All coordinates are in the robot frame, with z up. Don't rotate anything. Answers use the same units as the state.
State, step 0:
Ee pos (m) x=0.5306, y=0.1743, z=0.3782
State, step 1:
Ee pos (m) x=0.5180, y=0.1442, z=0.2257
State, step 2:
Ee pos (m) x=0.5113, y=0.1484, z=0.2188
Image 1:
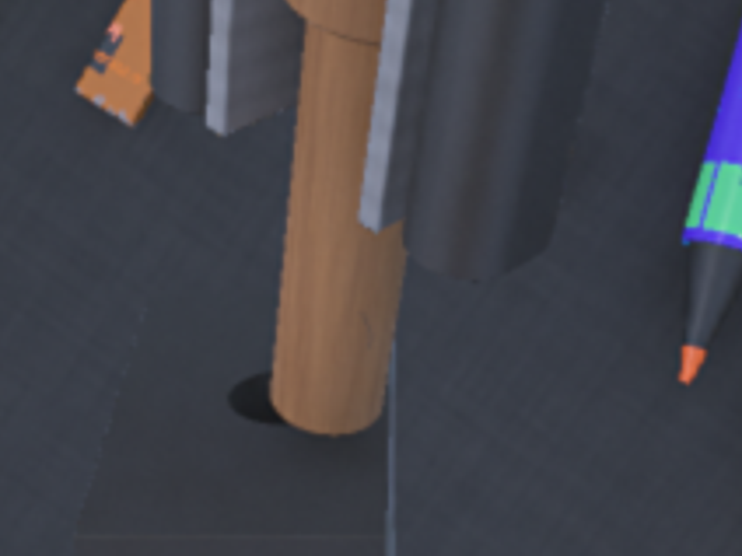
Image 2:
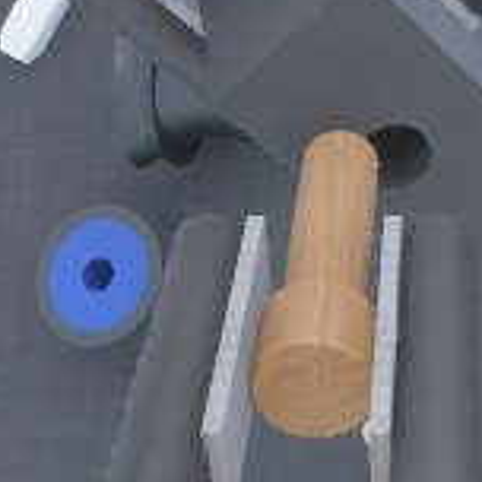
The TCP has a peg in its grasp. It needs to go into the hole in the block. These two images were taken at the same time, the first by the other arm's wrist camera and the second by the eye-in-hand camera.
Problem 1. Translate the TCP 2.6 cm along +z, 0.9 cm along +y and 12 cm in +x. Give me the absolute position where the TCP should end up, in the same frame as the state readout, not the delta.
x=0.6313, y=0.1574, z=0.2448
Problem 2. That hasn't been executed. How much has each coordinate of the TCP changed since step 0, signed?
x=-0.0193, y=-0.0259, z=-0.1594
